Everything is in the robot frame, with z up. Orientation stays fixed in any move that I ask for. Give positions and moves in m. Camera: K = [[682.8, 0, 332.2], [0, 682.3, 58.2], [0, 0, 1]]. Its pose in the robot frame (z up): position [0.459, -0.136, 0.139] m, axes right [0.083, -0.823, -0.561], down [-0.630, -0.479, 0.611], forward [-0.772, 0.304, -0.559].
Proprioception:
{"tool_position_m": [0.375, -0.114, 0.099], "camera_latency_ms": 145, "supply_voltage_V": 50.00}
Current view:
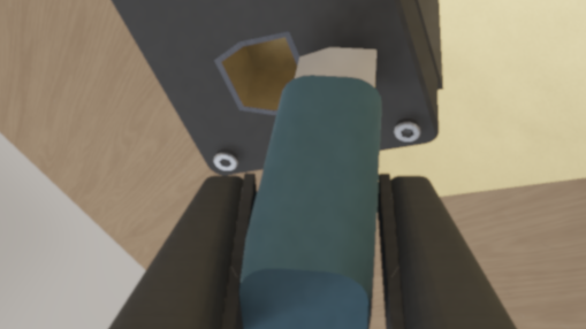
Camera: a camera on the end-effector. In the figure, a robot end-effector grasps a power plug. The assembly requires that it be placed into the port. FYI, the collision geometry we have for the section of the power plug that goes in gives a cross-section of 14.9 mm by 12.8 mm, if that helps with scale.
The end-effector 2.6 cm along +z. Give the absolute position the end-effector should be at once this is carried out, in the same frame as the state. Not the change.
[0.375, -0.114, 0.125]
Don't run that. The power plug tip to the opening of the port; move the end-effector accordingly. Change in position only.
[-0.005, 0.013, 0.003]
